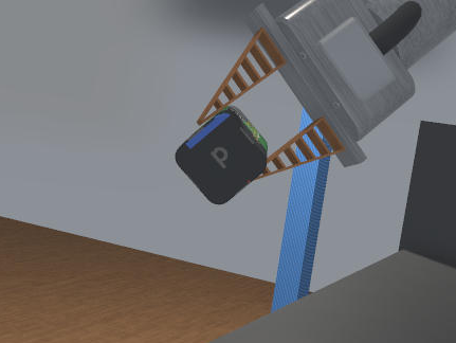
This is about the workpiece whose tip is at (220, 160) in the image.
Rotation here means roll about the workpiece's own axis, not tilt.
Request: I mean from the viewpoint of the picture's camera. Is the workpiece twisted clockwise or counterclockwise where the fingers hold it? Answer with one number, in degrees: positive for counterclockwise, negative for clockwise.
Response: 5
